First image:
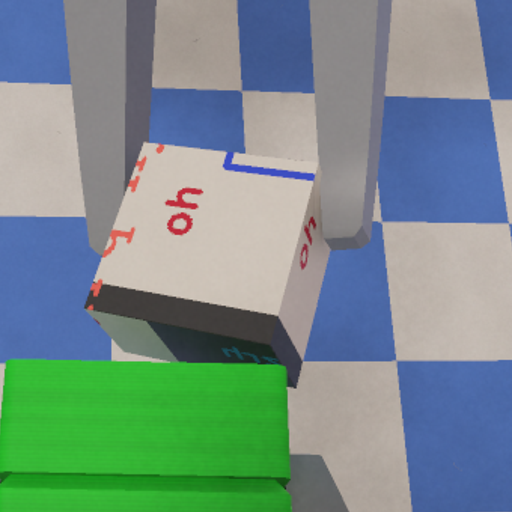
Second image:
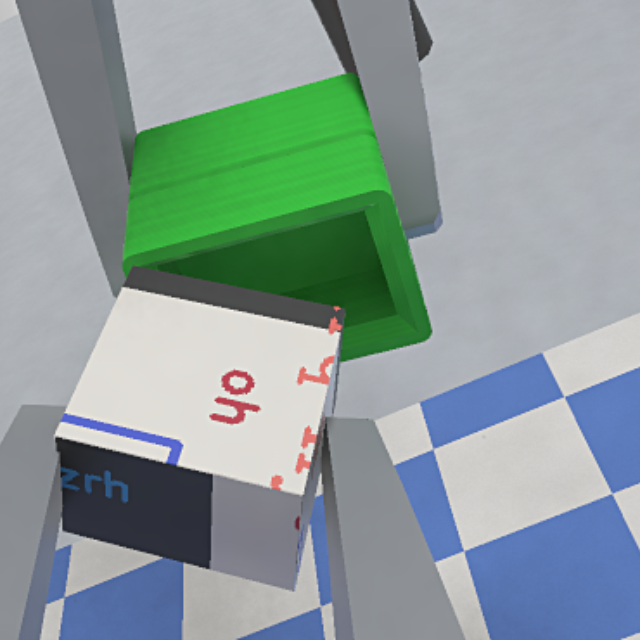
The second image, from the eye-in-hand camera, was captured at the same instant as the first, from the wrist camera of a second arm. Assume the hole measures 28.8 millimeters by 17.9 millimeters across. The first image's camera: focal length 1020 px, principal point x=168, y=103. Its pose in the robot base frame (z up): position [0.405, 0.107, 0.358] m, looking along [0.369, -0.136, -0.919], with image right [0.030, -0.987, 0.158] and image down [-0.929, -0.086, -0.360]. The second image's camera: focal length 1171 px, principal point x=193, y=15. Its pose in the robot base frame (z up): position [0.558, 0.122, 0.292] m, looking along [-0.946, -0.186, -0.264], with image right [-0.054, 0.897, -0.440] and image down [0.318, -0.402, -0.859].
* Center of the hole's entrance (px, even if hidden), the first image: x=146, y=384
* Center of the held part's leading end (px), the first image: x=190, y=348
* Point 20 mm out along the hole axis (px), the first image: x=149, y=249
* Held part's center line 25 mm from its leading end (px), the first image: x=237, y=195
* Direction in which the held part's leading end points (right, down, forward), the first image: [-0.30, 0.83, -0.48]
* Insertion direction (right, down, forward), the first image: [-0.02, 0.88, -0.47]
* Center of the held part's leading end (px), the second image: x=235, y=333
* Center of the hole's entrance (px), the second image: x=279, y=299
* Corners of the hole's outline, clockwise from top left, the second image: x=155, y=274, x=366, y=219, x=399, y=324, x=197, y=374
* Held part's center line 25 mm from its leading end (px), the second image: x=182, y=493
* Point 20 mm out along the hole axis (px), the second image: x=289, y=407
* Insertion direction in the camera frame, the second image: [0.01, -0.42, 0.91]
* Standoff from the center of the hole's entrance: 5.1 mm
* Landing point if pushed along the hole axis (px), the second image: x=234, y=308
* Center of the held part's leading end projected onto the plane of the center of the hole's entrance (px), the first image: x=190, y=385
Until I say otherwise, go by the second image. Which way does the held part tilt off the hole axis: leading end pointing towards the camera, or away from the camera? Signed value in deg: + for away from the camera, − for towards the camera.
-5
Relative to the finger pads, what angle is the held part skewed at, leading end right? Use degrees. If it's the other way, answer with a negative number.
13
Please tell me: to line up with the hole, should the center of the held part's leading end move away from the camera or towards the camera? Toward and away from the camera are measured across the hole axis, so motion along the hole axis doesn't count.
Towards
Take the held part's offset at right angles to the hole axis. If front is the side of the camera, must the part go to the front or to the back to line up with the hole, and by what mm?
To the front, 1.1 mm.
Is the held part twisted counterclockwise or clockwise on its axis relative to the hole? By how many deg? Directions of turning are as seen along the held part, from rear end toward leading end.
Clockwise, 20 degrees
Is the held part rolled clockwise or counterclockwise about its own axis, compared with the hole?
Clockwise
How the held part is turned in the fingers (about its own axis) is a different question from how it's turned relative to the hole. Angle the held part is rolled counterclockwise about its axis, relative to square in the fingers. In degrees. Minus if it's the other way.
1
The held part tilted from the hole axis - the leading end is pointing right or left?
Right
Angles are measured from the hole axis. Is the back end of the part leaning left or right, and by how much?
Left, 16°
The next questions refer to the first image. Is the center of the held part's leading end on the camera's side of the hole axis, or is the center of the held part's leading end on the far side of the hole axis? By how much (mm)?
Camera's side, 0.3 mm
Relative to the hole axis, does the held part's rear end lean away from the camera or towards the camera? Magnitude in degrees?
Away, 1 degree
